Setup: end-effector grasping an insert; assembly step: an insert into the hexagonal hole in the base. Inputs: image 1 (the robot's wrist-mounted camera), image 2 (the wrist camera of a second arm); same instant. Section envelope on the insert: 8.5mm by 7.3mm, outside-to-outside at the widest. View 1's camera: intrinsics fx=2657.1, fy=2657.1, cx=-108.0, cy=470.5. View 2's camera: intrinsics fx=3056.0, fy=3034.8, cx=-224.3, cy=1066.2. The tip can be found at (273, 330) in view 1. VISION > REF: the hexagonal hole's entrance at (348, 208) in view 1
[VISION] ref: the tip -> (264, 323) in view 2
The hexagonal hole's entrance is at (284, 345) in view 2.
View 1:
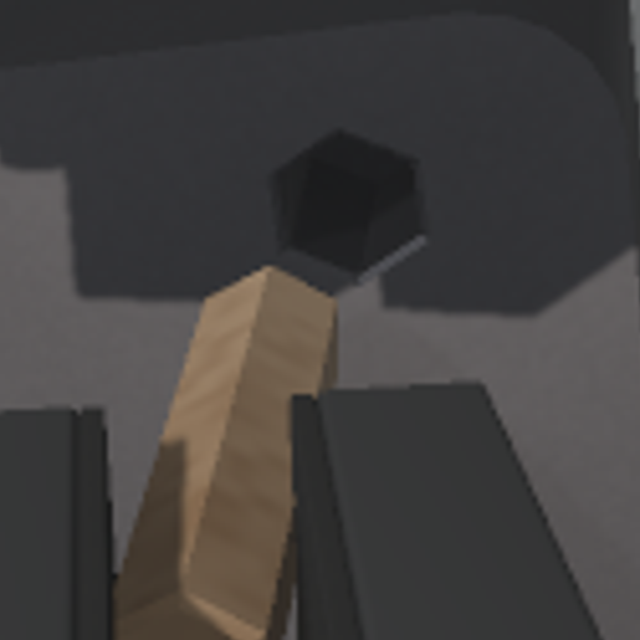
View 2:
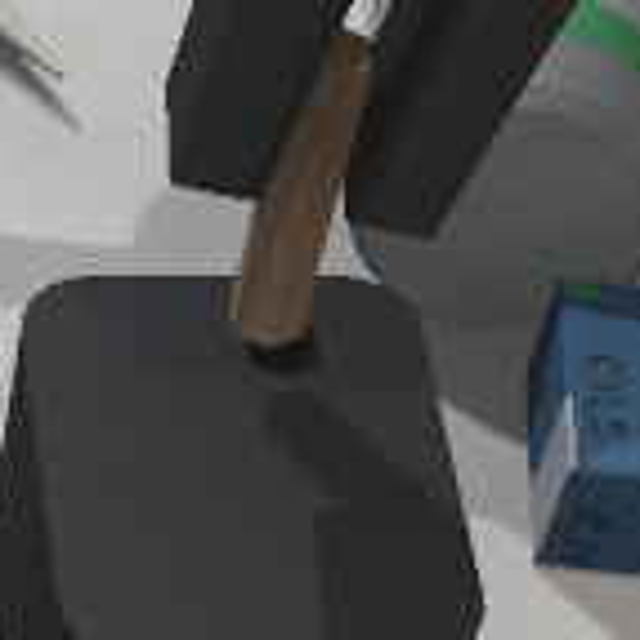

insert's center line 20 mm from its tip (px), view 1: (229, 501)
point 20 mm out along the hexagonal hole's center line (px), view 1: (315, 360)
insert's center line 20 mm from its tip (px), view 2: (301, 178)
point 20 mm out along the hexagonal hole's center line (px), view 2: (321, 204)
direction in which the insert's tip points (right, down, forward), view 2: [-0.05, 0.53, 0.85]
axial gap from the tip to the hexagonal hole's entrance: 7.1 mm
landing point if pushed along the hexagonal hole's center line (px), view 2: (252, 372)
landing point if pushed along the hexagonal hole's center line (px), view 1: (286, 278)
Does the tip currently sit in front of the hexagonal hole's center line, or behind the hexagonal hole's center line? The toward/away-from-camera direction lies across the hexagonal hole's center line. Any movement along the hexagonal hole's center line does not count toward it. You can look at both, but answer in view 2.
in front
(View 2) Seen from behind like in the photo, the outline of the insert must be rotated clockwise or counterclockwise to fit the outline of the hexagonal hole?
counterclockwise
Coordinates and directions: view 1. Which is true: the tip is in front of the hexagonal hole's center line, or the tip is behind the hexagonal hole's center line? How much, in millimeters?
5.1 mm behind
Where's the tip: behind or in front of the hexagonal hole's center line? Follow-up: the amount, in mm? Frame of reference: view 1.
5.1 mm behind
